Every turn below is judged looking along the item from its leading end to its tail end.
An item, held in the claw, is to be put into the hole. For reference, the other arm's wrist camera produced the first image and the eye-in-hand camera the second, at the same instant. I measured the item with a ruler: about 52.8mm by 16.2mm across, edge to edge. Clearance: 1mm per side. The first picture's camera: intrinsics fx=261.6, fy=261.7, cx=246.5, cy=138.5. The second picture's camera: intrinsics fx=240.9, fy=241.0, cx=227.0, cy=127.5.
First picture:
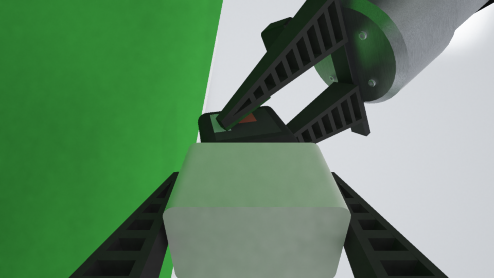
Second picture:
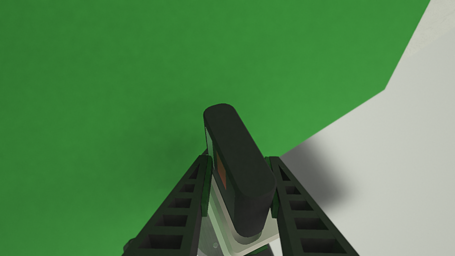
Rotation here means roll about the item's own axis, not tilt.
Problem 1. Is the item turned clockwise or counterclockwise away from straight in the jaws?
Clockwise
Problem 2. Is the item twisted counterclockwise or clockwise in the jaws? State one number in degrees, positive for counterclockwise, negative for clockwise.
-23
